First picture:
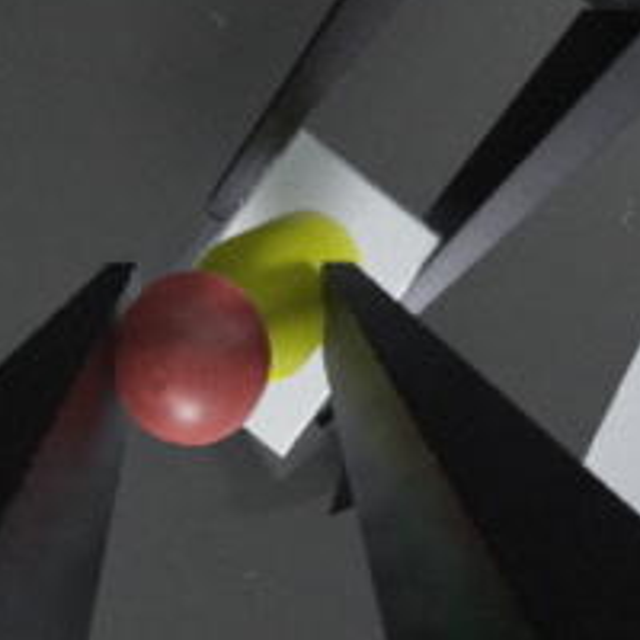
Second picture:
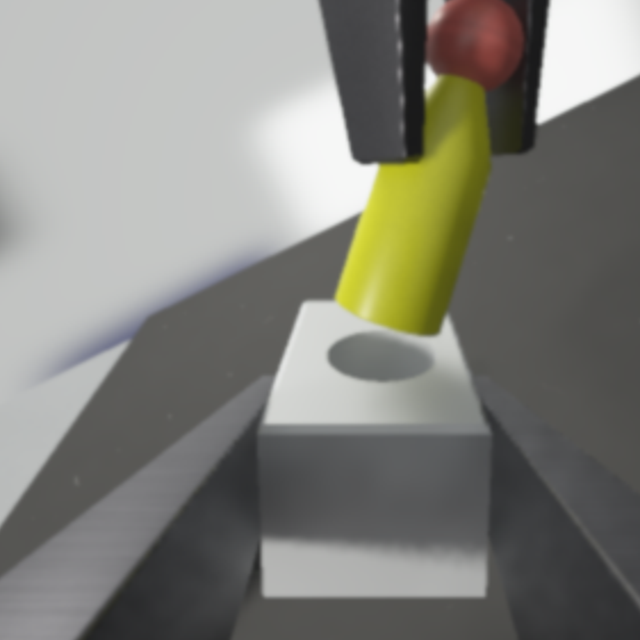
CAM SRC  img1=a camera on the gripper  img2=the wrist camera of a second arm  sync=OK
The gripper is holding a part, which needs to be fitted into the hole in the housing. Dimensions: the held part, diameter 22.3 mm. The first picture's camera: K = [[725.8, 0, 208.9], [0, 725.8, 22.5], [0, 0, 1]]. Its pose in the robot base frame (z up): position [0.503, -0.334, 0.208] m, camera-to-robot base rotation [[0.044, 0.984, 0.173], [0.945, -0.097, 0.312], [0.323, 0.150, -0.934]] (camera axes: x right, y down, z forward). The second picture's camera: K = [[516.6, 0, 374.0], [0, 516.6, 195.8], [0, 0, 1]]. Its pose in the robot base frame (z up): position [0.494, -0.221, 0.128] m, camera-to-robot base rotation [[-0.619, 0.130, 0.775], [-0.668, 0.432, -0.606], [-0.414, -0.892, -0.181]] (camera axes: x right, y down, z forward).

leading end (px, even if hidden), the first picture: (307,266)
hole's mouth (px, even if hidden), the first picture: (292,275)
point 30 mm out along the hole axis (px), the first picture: (308,320)
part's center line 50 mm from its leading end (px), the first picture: (216,335)
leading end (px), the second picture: (387,317)
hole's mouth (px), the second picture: (381,353)
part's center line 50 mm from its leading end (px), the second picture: (460,82)
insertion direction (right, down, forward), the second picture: [0.00, 0.99, 0.17]
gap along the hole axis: 10.3 mm
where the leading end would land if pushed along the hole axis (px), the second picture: (387,364)
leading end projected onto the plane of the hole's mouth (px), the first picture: (302,254)

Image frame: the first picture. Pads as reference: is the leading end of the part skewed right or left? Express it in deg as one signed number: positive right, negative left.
20.5

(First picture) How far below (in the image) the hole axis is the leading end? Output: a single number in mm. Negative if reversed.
-4.4

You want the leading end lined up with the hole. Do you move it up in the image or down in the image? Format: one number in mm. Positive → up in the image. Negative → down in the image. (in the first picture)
-4.4

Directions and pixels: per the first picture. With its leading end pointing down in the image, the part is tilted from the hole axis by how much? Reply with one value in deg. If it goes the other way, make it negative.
2.2

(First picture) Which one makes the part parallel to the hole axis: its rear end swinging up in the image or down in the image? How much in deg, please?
down, 2.2°

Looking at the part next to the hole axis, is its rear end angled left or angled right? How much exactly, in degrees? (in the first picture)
left, 20.6°

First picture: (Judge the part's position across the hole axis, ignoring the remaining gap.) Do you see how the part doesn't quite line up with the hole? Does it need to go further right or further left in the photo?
It needs to go further left.

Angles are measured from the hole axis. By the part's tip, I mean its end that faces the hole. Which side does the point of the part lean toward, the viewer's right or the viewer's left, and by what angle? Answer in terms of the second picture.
The viewer's left, 17.4°

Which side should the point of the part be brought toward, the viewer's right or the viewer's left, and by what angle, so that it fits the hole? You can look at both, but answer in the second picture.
The viewer's right, 17.4°

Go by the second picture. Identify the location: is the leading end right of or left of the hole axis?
right

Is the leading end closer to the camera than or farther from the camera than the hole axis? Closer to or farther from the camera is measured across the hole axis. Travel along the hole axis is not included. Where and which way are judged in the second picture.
closer

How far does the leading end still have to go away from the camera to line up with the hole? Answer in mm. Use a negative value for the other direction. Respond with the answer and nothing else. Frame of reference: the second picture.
4.8
